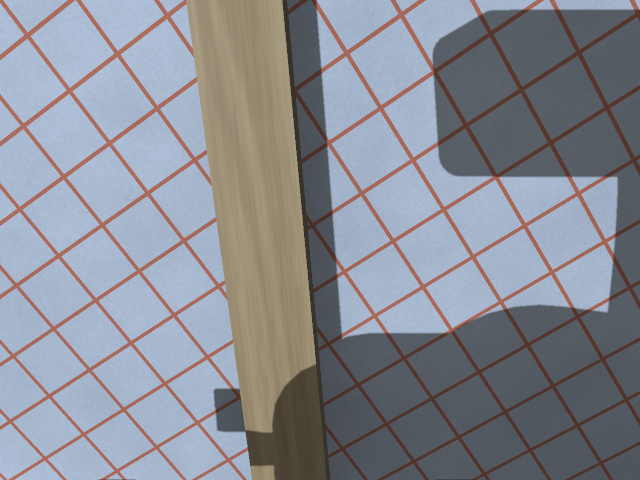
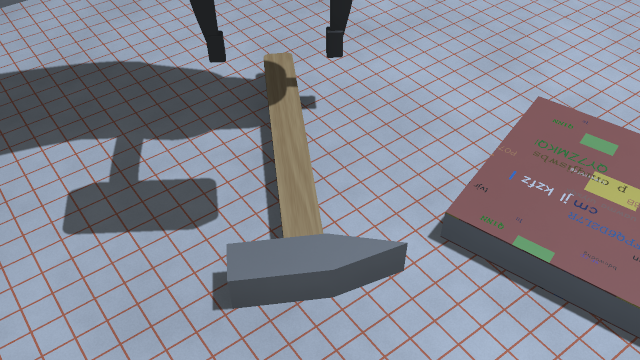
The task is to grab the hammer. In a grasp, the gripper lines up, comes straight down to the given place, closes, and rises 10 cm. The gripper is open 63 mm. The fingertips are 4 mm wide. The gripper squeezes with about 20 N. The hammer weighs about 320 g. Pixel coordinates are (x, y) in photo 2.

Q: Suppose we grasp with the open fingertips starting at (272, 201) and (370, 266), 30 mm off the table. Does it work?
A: No
